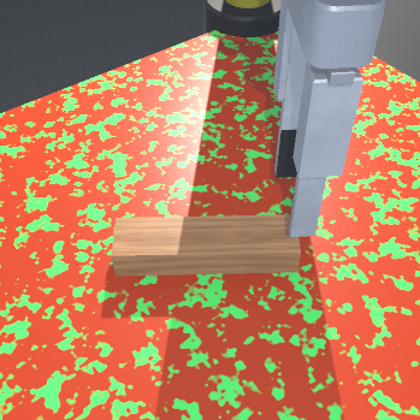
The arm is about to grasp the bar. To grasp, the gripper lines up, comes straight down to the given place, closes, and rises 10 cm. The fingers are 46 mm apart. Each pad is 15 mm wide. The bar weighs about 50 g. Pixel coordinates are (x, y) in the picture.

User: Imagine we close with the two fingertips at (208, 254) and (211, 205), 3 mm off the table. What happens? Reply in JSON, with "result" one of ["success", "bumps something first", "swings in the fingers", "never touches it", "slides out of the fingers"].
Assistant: {"result": "bumps something first"}
